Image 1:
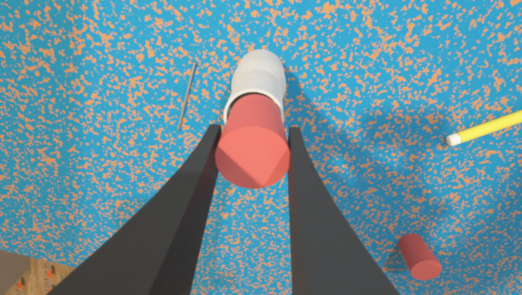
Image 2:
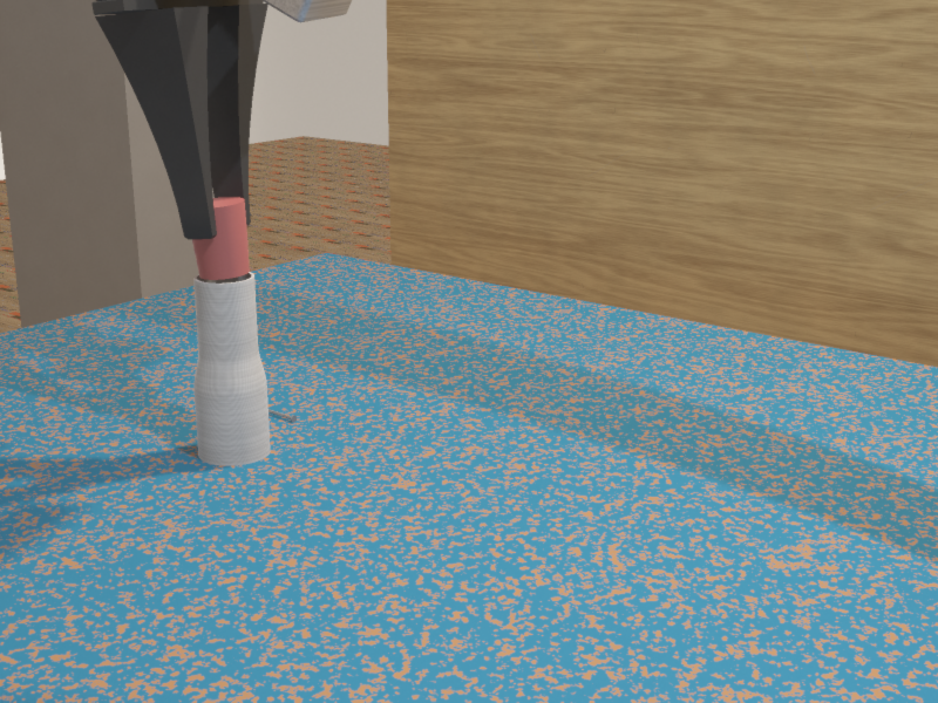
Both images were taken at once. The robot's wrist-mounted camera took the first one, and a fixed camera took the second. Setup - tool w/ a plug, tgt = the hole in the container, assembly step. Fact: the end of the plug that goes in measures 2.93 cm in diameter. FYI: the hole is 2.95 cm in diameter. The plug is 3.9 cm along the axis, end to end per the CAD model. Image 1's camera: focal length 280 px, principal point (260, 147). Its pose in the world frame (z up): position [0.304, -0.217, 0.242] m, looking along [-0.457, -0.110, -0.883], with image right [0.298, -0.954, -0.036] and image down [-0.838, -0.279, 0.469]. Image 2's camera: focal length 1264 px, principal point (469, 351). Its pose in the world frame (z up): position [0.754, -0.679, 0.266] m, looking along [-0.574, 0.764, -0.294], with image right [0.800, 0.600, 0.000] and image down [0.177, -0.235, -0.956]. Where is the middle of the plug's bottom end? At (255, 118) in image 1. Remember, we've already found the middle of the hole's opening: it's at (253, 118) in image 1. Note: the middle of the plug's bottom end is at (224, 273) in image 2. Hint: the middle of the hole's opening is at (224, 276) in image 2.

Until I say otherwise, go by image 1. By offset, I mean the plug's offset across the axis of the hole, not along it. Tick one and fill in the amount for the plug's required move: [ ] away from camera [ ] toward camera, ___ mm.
Away from camera, 1.1 mm
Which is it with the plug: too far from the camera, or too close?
Too close to the camera, 1.1 mm.
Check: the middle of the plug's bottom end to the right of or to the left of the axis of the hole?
right
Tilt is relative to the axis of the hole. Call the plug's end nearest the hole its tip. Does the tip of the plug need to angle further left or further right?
Further right
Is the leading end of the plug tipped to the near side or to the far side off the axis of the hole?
near side
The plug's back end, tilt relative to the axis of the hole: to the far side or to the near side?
far side
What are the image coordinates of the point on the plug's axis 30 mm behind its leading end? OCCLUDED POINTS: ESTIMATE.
(253, 148)
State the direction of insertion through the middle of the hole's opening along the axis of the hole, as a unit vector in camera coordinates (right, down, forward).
[0.04, -0.47, 0.88]
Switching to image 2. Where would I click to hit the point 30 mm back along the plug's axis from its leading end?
(217, 219)
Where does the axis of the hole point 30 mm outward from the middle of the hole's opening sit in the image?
(221, 222)
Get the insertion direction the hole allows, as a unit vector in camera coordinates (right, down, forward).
[0.00, 0.96, 0.29]
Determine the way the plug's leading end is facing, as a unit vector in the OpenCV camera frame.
[0.07, 0.95, 0.29]
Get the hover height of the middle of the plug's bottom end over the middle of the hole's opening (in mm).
2.0 mm
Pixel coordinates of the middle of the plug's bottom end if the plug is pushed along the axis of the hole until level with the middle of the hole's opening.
(224, 277)
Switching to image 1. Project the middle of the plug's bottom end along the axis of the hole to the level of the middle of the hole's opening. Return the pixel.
(255, 116)
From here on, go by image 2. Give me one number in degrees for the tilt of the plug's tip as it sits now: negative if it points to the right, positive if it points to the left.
-4.1°
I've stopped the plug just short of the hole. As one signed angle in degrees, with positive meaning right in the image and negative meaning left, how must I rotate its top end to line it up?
4.1°
